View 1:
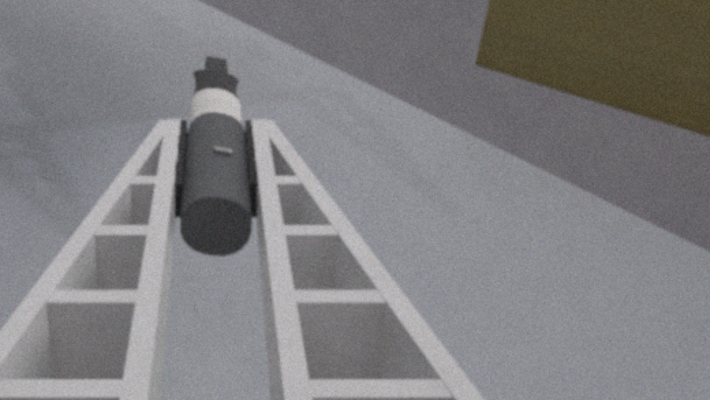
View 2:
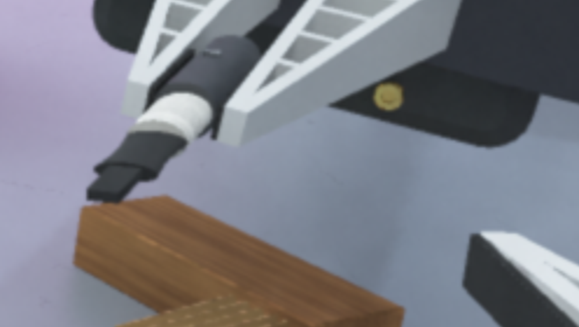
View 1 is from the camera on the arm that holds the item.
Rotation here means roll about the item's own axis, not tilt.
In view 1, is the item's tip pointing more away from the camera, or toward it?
Away
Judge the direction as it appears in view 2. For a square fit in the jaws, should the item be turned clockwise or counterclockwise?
Clockwise
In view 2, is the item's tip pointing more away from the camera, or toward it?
Toward
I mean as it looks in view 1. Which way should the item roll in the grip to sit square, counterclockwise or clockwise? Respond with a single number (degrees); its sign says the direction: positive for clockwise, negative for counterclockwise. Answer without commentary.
-11.4
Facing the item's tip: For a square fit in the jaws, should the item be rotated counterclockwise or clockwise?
Clockwise
